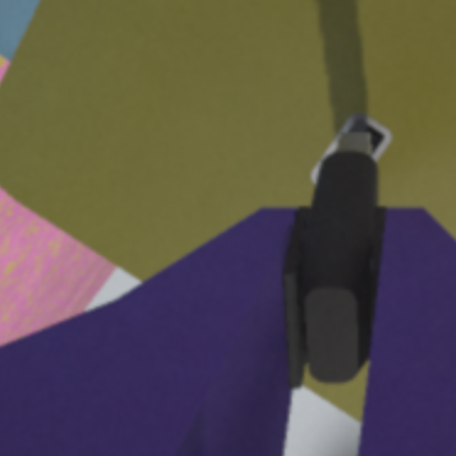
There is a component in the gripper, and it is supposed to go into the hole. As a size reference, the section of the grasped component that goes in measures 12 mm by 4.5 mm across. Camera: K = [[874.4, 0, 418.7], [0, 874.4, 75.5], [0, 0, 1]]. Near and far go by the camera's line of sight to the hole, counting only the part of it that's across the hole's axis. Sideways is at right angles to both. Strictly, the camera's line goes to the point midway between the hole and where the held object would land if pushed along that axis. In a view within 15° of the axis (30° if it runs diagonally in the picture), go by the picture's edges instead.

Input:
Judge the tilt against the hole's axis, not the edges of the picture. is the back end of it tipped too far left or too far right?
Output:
right

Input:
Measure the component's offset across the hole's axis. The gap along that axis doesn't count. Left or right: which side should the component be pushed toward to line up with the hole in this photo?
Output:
left

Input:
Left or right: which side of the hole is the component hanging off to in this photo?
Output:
right

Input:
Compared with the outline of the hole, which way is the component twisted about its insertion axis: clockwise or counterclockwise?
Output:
It's twisted counterclockwise.

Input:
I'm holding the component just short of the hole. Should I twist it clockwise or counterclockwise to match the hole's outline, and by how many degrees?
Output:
Clockwise, 33 degrees.
